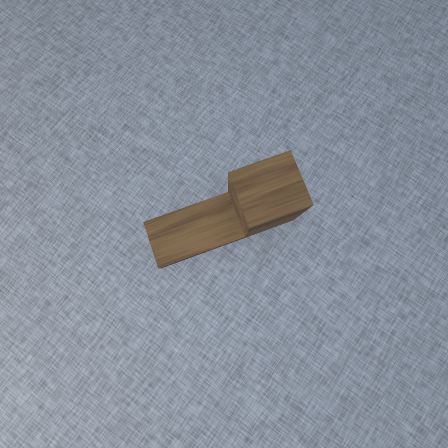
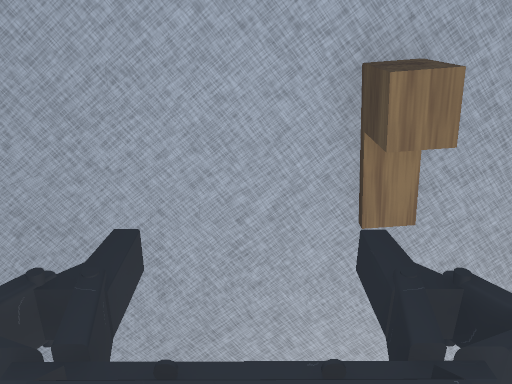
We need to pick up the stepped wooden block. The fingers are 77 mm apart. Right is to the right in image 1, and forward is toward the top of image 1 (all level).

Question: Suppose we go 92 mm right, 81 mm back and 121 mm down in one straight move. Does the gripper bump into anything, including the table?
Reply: No
